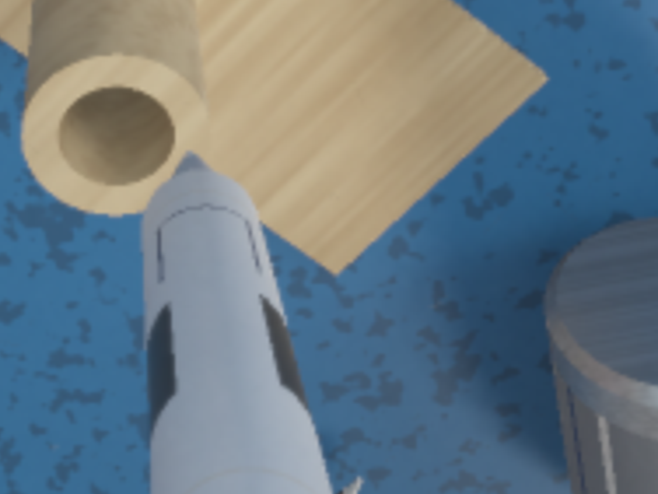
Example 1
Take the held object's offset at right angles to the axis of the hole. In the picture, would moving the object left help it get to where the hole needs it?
Yes
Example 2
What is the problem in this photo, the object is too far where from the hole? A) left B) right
B
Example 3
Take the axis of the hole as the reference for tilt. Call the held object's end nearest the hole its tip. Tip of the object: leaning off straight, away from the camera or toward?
Away
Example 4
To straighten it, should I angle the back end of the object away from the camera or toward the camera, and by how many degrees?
Away from the camera, 20 degrees
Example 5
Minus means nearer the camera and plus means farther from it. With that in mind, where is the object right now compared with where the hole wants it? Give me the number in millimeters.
-1.7 mm
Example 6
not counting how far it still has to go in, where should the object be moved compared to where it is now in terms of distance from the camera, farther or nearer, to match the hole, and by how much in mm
farther, 1.7 mm
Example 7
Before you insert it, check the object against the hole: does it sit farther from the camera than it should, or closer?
Closer
